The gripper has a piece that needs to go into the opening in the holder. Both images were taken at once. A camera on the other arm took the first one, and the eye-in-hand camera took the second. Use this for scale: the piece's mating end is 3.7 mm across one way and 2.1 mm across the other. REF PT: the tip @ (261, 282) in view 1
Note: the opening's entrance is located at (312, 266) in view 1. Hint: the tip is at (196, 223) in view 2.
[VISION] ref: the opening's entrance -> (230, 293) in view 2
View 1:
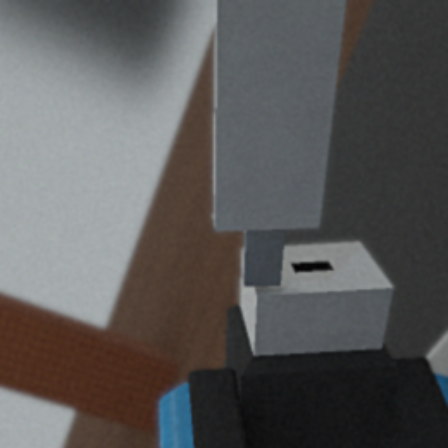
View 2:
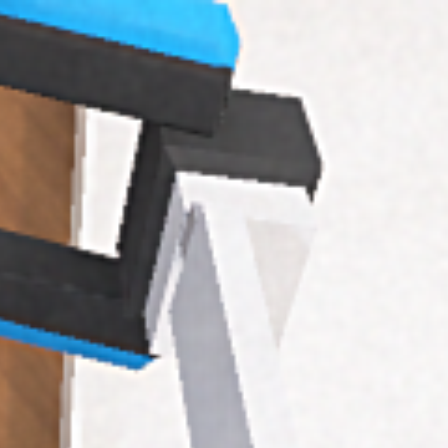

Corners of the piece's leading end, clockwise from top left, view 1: (242, 278), (278, 277), (280, 286), (243, 287)
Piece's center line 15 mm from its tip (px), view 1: (271, 121)
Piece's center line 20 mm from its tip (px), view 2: (222, 354)
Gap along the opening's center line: 0.9 mm
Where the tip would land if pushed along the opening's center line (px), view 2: (195, 218)
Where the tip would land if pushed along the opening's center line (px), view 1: (260, 290)
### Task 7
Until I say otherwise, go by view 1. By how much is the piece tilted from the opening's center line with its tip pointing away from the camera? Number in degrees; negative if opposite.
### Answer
0
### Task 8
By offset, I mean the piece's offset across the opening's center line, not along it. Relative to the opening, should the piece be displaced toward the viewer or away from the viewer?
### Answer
Away from the viewer
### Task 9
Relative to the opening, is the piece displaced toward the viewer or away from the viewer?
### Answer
Toward the viewer
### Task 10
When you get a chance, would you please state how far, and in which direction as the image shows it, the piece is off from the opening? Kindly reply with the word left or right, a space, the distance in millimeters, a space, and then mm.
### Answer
left 5.1 mm
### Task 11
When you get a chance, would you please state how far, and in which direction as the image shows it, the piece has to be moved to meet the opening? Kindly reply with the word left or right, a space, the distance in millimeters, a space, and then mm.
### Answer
right 5.1 mm
